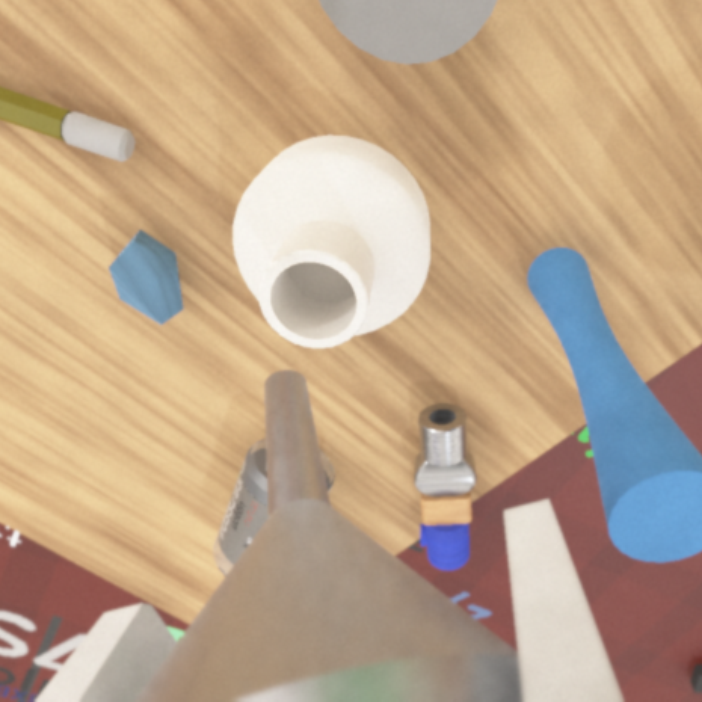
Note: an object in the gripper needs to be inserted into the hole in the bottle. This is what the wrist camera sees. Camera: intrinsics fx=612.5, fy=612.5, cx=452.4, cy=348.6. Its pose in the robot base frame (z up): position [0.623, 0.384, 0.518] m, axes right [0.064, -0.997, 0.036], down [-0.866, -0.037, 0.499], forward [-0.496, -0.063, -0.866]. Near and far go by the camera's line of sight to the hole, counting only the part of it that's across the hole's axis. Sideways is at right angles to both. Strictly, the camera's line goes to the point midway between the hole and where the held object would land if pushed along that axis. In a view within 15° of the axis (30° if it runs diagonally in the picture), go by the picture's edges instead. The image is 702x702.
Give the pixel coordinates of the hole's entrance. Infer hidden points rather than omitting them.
(313, 302)
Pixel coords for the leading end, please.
(285, 384)
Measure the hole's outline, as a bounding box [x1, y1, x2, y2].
[270, 261, 356, 339]
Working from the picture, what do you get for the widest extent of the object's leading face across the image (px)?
43
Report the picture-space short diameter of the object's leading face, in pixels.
28
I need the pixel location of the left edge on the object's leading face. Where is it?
(264, 382)
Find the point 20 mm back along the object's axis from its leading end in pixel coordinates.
(297, 487)
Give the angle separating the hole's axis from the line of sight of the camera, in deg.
27
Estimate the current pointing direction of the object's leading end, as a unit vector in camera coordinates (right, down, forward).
[-0.27, -0.69, 0.68]
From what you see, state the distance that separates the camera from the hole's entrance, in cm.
12.6 cm
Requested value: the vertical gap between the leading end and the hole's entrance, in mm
27.1
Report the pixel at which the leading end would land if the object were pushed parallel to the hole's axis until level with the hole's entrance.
(312, 310)
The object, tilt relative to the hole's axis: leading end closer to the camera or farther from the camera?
Closer
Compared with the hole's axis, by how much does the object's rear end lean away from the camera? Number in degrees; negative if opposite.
8
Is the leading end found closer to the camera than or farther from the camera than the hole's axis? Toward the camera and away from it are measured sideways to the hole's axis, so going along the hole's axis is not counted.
Farther
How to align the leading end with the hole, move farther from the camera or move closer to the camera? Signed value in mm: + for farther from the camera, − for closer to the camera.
-1.9
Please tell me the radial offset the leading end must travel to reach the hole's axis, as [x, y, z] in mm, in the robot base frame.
[1.9, -0.4, 0.0]
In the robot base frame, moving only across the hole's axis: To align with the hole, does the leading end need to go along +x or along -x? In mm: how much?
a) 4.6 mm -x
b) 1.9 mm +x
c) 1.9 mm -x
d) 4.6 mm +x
b
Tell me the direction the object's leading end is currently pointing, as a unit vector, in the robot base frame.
[0.24, 0.25, -0.94]
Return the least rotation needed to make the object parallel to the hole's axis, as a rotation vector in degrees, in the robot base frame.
[-15, 14, 0]
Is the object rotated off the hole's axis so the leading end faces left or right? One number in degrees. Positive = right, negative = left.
-19
